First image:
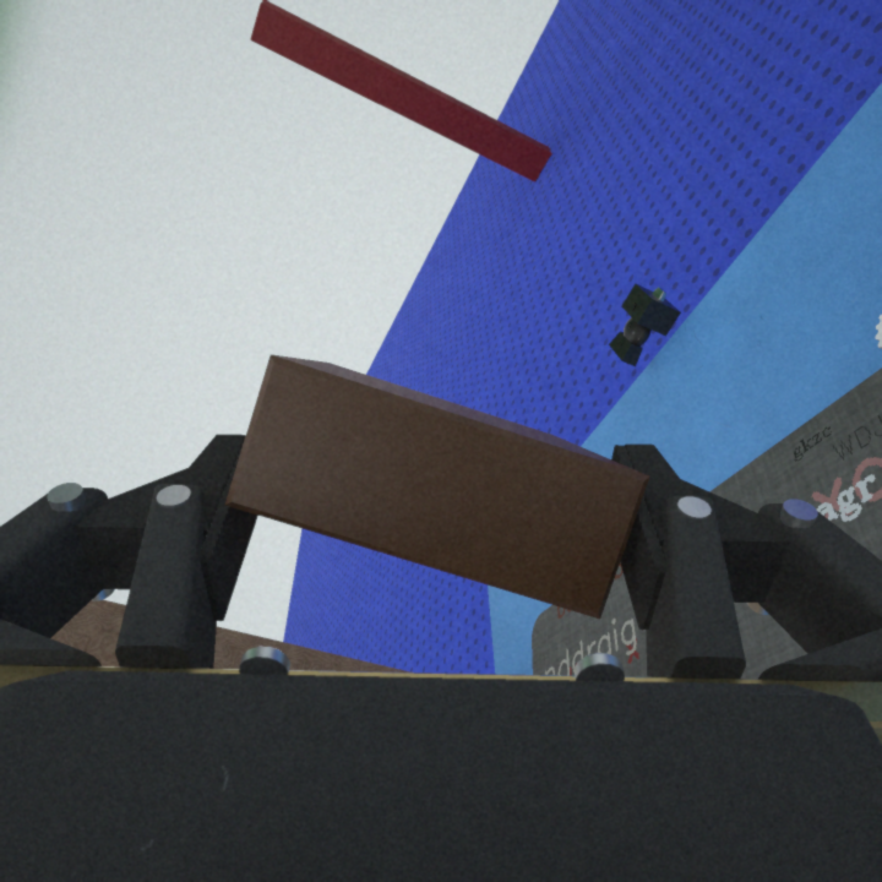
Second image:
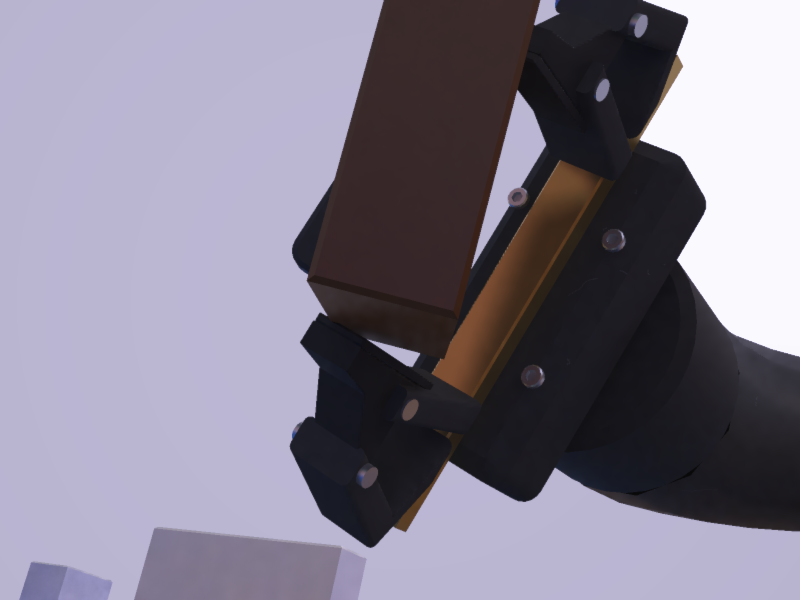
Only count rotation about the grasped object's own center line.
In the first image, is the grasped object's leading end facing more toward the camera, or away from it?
Away
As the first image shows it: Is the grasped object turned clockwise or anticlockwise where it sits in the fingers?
Clockwise
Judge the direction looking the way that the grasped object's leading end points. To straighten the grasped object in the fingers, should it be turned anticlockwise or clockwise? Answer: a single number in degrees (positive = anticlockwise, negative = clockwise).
16.5
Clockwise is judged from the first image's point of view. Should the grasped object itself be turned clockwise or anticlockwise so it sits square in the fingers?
Anticlockwise
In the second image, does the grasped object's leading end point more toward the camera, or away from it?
Toward
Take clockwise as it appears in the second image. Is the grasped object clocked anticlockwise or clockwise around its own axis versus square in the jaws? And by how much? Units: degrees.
Anticlockwise, 16.5 degrees
